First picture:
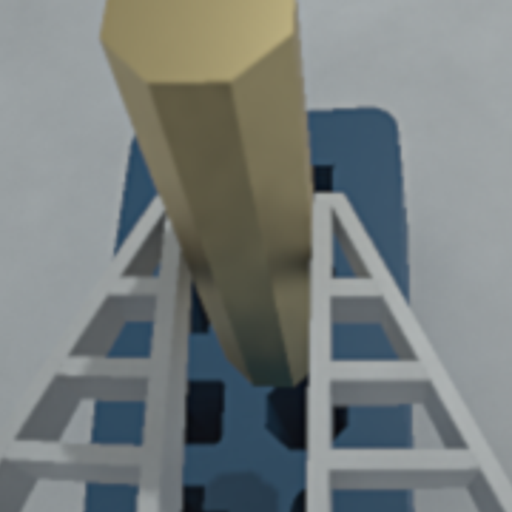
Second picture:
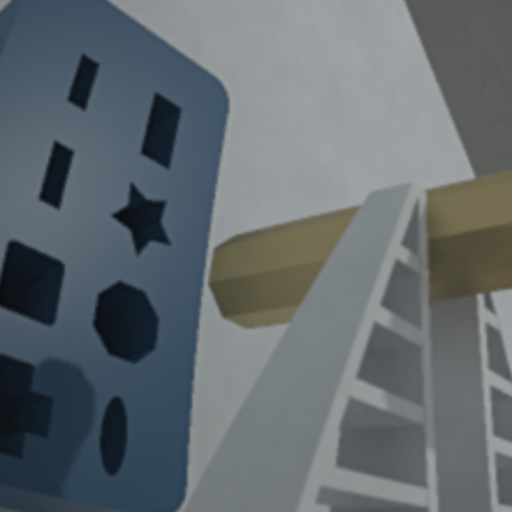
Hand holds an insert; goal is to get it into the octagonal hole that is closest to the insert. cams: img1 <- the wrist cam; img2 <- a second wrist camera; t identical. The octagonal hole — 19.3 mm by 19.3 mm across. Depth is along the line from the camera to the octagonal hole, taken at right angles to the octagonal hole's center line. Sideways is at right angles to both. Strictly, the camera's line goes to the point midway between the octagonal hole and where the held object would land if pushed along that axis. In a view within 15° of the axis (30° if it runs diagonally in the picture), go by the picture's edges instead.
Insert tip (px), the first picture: [275, 339]
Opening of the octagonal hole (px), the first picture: [307, 410]
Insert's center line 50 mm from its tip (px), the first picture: [247, 222]
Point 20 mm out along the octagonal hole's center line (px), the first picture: [293, 380]
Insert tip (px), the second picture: [240, 281]
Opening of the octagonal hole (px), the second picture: [127, 322]
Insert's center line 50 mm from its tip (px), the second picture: [454, 240]
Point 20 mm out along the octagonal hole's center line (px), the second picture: [174, 304]
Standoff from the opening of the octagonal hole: 4.29 cm
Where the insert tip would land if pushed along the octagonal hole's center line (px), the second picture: [127, 323]
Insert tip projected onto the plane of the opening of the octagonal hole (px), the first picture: [307, 412]
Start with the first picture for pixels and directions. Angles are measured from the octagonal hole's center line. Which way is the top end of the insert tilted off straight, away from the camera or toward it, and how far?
Toward the camera, 6 degrees
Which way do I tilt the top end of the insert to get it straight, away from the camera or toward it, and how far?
Away from the camera, 6 degrees
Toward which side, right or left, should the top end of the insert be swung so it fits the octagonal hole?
left
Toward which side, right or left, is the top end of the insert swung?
right
